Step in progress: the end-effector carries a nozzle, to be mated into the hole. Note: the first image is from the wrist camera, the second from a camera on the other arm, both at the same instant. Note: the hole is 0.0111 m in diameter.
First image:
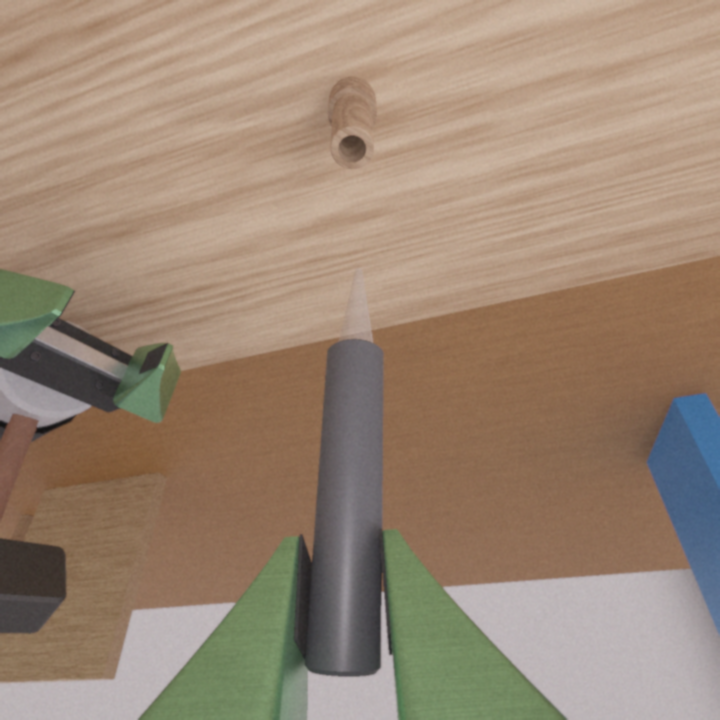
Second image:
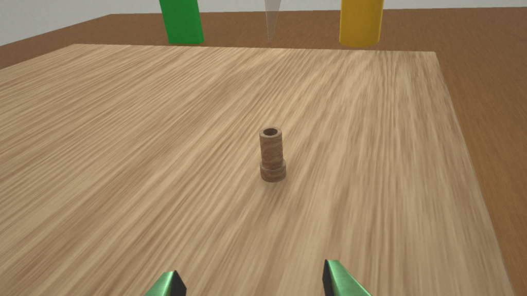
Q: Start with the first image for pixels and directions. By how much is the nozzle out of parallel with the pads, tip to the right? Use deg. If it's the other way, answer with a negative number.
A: 5
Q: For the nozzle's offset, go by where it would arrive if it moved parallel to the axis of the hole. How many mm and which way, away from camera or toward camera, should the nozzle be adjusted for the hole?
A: 3.4 mm toward the camera.
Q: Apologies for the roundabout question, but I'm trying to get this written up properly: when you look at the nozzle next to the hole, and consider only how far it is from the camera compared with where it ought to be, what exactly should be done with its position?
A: Move it closer to the camera
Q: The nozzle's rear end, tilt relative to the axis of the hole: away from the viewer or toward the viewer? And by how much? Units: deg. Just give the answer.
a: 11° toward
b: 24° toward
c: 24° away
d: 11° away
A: d
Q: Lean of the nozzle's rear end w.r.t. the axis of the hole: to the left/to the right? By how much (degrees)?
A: left, 2°
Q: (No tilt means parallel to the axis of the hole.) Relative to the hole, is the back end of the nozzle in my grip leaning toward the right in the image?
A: No
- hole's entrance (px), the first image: x=352, y=149
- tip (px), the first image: x=358, y=269
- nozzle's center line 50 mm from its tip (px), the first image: x=352, y=424
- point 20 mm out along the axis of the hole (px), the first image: x=352, y=177
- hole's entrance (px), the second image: x=270, y=131
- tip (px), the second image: x=270, y=41
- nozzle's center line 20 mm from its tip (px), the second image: x=272, y=8
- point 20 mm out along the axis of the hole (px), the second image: x=268, y=107
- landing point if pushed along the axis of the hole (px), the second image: x=275, y=131
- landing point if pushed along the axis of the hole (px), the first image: x=357, y=157
